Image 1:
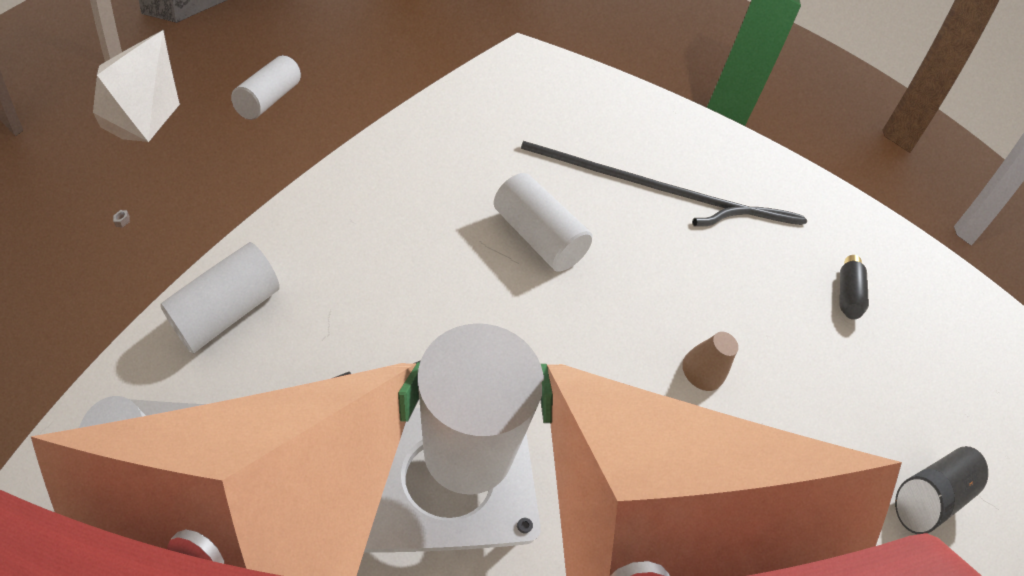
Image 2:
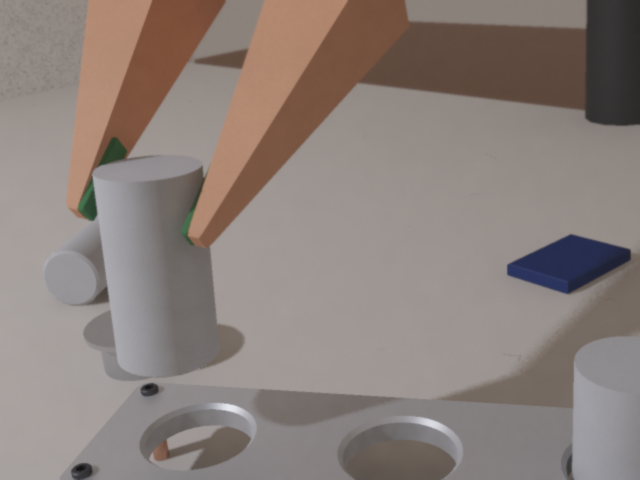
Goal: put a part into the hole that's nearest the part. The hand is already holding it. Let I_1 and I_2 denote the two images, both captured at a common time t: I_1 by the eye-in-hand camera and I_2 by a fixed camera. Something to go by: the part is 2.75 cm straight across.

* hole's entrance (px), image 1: (448, 475)
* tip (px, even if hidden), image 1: (468, 452)
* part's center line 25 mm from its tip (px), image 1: (473, 423)
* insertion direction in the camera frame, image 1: [-0.16, 0.63, 0.76]
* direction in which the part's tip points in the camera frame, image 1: [-0.13, 0.60, 0.79]
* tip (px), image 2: (169, 356)
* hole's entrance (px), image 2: (198, 434)
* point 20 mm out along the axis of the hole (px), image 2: (188, 372)
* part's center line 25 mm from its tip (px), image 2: (159, 270)
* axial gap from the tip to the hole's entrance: 24.4 mm
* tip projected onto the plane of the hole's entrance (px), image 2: (182, 432)
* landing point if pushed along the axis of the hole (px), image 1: (462, 476)

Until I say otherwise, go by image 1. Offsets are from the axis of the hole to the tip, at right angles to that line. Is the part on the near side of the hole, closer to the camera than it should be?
No

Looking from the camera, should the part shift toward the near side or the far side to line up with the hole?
Near side

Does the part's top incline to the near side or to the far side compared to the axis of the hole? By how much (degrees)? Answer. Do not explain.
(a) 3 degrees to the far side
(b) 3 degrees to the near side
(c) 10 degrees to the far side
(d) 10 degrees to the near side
b

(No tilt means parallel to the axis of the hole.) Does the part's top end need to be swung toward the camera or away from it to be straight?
The top end needs to be swung away from the camera.

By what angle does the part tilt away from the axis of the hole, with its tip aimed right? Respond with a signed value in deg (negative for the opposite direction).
1

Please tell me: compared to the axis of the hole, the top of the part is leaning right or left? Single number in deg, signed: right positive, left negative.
-1

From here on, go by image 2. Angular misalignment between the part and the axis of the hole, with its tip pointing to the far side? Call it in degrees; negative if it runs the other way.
-1

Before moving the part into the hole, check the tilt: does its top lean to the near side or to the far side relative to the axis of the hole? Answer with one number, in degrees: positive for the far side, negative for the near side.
1
